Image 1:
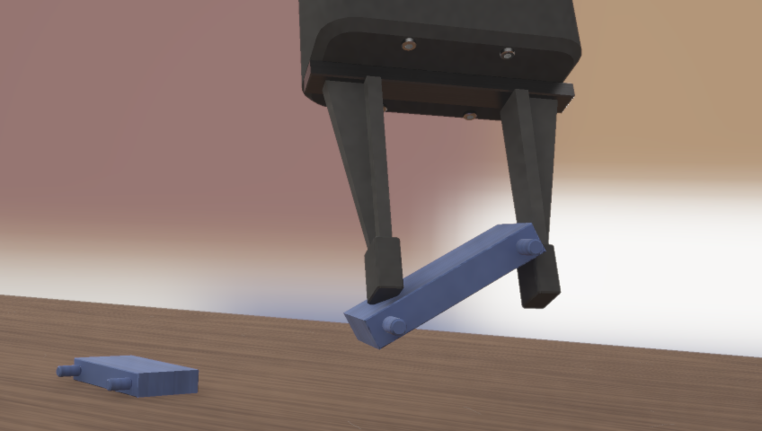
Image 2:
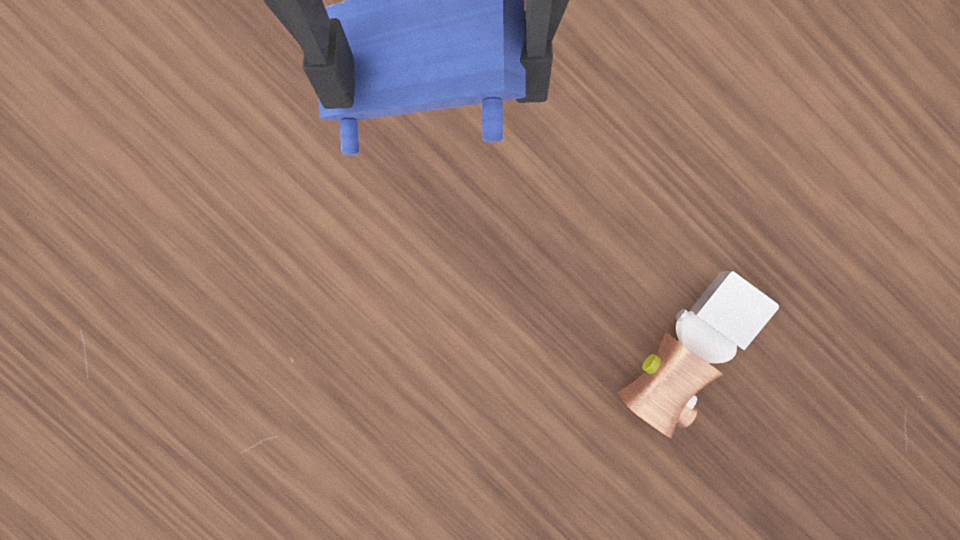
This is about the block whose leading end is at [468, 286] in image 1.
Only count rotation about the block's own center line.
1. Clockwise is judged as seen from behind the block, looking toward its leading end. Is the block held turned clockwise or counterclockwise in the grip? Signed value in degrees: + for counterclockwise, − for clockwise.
-31.0

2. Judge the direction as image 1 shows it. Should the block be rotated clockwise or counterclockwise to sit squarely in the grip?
Clockwise
